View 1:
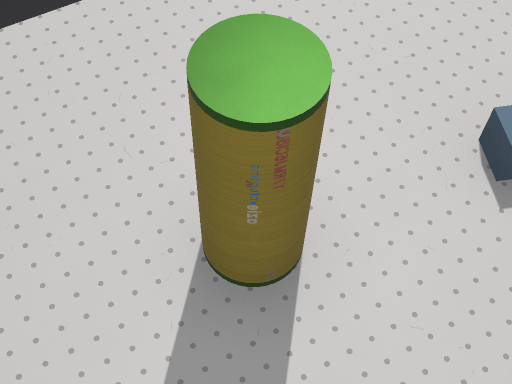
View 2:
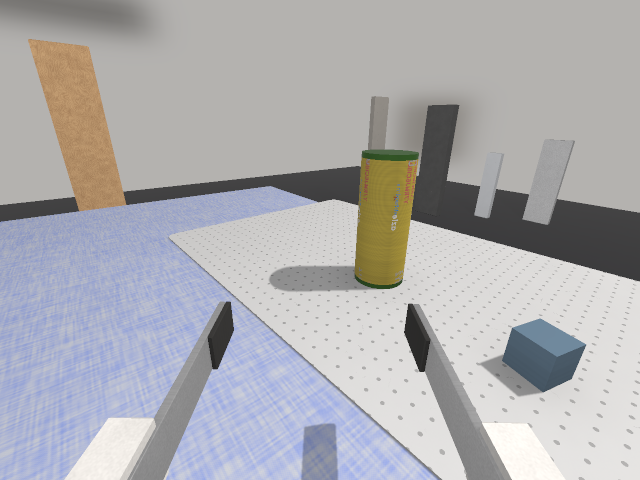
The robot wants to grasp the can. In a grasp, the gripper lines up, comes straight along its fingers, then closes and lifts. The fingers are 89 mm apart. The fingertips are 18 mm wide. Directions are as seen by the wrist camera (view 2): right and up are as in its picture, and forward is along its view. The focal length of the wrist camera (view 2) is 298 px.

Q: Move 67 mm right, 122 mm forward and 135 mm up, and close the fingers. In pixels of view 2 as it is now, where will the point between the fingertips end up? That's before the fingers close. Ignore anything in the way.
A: (391, 137)

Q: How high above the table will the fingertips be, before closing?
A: 147 mm

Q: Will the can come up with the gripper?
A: No.
